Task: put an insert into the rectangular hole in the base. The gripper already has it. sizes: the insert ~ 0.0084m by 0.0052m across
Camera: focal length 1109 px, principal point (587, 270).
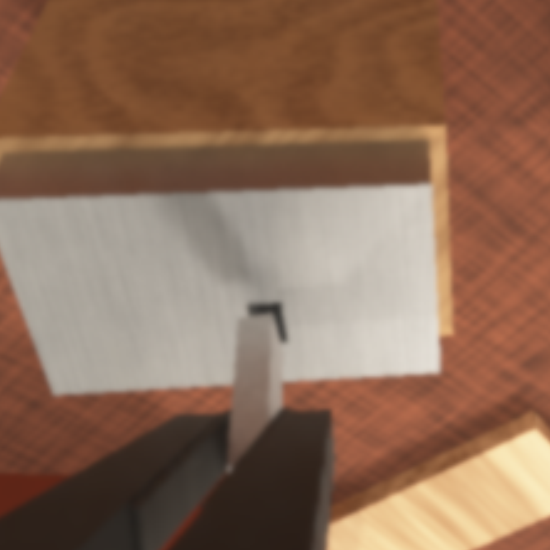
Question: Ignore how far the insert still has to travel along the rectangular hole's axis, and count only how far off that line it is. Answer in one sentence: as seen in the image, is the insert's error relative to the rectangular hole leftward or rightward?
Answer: Its error is leftward.
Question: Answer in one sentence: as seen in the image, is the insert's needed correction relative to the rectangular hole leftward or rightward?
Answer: Its needed correction is rightward.
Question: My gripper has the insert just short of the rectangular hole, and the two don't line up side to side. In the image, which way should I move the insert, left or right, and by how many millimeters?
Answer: Right, 0.7 mm
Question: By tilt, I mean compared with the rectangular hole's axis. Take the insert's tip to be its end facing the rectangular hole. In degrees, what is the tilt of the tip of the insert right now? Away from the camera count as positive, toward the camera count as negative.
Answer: +2°
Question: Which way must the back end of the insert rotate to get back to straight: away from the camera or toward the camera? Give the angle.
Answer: Away from the camera, 2°
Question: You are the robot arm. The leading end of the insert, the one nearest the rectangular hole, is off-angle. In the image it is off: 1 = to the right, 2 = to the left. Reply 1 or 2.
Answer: 2
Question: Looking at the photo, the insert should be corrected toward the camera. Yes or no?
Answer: No
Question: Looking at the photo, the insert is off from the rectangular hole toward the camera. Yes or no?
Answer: Yes
